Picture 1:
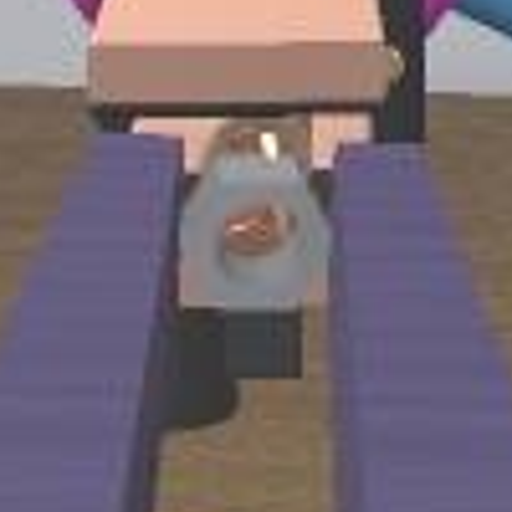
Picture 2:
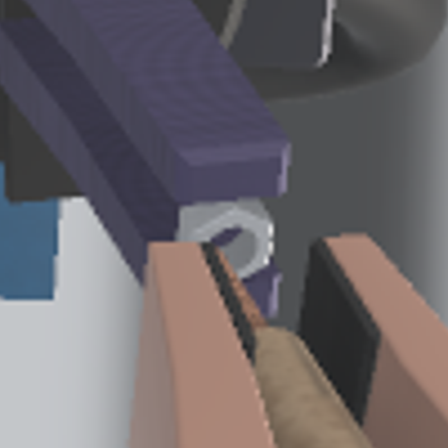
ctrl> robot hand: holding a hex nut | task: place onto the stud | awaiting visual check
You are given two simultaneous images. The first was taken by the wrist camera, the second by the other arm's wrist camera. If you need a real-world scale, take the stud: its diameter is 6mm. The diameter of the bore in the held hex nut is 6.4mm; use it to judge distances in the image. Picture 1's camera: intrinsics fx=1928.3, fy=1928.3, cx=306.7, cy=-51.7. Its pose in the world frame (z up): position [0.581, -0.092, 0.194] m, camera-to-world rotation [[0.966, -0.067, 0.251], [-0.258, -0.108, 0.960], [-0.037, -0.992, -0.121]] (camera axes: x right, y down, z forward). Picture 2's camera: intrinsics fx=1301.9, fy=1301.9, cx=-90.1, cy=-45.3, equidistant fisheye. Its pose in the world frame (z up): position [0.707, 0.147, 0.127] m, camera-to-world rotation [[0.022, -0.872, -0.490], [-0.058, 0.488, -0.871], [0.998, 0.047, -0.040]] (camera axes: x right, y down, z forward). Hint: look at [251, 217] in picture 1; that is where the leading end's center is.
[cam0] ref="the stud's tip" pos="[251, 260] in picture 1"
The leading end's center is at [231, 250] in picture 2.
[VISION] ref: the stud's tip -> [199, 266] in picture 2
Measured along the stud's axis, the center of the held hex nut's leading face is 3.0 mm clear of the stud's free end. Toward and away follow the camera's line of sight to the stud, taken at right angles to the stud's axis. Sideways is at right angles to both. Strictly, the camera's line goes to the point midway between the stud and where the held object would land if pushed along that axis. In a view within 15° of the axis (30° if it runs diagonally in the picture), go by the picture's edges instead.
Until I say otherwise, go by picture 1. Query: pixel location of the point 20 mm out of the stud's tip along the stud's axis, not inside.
[246, 387]
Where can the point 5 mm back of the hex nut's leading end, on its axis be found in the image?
[259, 245]
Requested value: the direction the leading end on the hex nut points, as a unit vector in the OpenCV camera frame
[-0.14, -0.25, 0.96]
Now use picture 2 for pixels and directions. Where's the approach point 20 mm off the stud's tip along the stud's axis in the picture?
[153, 189]
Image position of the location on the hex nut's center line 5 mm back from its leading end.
[218, 225]
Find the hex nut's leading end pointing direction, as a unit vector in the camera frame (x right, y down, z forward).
[0.09, 0.38, -0.92]
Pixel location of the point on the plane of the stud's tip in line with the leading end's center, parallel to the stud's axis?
[239, 263]
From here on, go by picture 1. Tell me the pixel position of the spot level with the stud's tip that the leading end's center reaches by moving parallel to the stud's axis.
[252, 202]
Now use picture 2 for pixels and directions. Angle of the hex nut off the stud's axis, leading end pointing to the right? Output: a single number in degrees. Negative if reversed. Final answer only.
-4
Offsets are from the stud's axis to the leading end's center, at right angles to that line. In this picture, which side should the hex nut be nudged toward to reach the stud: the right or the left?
It should be nudged toward the left.
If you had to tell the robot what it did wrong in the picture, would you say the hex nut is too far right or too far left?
I'd say it's too far right.
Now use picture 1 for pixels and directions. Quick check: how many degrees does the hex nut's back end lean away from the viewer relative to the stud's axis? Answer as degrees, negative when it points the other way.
0
